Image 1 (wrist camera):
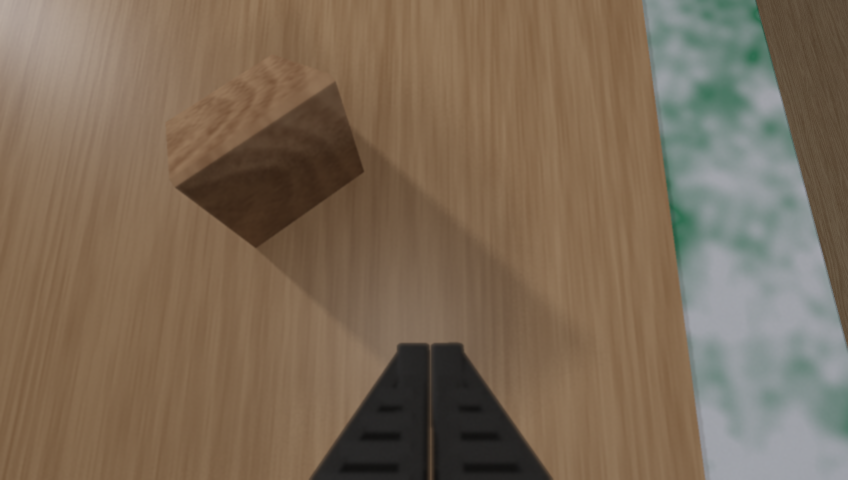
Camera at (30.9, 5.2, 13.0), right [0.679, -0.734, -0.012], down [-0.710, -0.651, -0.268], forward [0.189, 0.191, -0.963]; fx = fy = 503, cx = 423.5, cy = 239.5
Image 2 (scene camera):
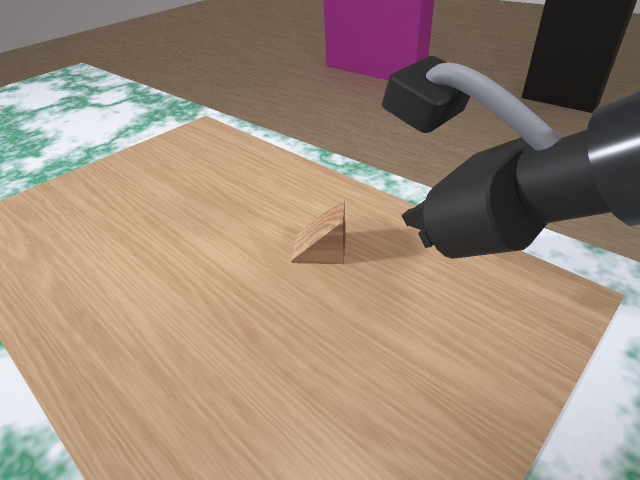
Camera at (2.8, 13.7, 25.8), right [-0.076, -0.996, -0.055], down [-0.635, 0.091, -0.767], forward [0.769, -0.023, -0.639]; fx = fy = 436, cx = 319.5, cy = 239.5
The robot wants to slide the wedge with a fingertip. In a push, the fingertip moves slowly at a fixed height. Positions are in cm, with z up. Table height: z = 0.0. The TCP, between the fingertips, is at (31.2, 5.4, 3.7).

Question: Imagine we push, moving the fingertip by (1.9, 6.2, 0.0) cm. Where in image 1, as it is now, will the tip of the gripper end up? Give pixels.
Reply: (275, 86)

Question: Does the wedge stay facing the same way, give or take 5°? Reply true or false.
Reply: false
